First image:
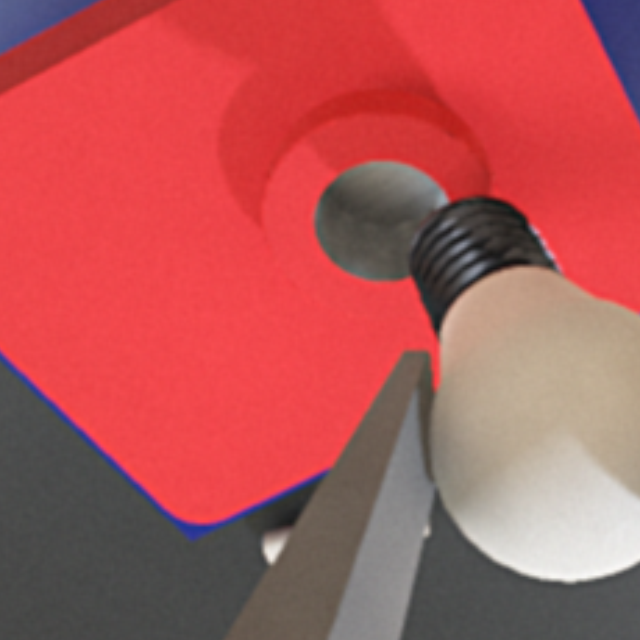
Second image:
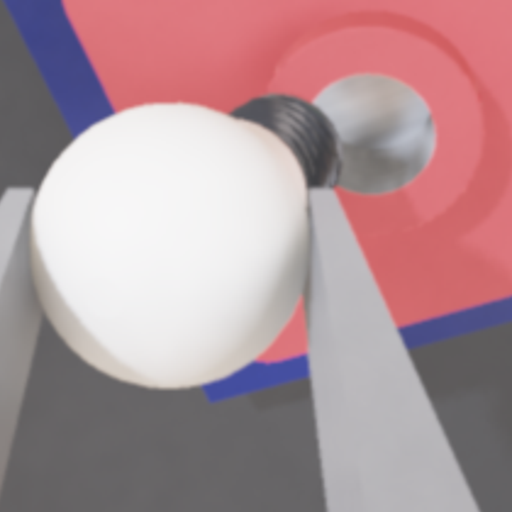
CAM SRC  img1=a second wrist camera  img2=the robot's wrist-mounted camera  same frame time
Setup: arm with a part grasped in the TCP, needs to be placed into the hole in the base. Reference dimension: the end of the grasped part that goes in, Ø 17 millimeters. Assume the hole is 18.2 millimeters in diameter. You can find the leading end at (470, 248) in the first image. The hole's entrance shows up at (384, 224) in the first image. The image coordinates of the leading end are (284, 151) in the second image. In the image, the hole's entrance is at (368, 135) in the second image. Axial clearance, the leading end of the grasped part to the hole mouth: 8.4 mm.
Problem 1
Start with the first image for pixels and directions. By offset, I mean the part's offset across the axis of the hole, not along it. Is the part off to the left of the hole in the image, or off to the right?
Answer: It's off to the right.
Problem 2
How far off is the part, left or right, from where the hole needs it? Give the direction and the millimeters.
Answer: 10.8 mm right
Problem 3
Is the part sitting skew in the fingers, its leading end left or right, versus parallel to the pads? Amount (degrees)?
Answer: Left, 23.0°
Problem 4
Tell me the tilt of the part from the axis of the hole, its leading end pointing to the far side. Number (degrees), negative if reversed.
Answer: -5.5
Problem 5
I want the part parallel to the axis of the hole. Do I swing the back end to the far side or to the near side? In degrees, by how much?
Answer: Near side, 5.5°
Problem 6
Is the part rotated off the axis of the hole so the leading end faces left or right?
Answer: Left
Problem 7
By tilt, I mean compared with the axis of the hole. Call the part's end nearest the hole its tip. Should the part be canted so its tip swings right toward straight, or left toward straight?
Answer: Right
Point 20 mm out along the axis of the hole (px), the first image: (383, 304)
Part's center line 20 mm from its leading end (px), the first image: (521, 344)
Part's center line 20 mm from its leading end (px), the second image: (227, 197)
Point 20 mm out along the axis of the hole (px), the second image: (361, 197)
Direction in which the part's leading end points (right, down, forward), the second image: [0.39, -0.23, 0.89]
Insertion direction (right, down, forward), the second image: [0.19, -0.35, 0.92]
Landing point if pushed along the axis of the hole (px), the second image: (291, 128)
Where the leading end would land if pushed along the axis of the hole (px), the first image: (465, 218)
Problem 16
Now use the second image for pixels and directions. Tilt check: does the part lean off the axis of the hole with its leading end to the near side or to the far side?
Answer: Far side
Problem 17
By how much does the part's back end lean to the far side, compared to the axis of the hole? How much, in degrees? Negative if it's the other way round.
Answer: -3.9
